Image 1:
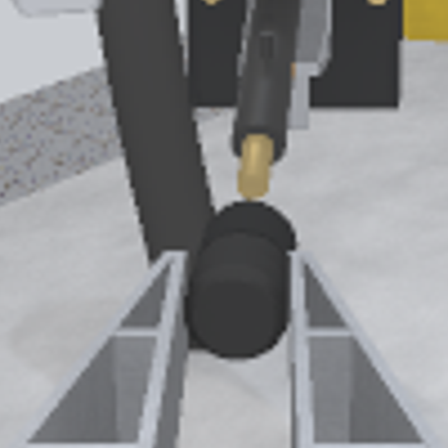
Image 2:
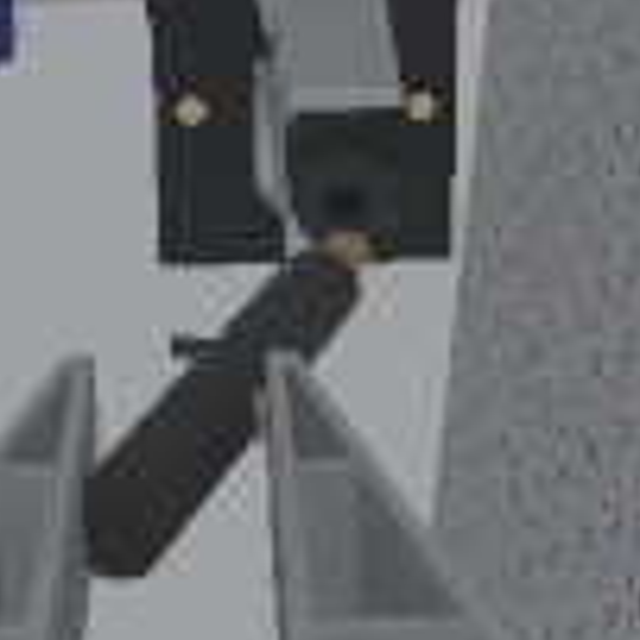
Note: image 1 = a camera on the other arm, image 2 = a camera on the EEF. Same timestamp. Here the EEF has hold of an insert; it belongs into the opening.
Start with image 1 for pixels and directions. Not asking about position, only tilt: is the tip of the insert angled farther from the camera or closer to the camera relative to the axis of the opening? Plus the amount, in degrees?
22° farther
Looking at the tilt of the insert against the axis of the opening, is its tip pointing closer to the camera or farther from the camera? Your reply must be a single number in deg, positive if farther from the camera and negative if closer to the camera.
22
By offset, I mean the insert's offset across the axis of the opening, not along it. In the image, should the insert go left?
No
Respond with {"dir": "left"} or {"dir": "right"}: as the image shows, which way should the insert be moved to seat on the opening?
{"dir": "right"}
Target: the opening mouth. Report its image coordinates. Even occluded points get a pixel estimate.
(250, 243)
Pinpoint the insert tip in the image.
(252, 187)
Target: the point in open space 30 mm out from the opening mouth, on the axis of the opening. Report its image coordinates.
(264, 172)
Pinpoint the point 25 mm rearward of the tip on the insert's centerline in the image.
(265, 89)
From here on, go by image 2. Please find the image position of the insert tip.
(348, 251)
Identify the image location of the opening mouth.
(346, 202)
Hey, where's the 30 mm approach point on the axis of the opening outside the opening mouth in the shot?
(366, 297)
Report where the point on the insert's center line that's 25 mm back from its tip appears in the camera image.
(272, 342)
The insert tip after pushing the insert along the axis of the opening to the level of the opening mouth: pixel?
(336, 193)
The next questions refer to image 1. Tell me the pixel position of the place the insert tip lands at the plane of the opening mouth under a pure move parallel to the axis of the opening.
(241, 235)
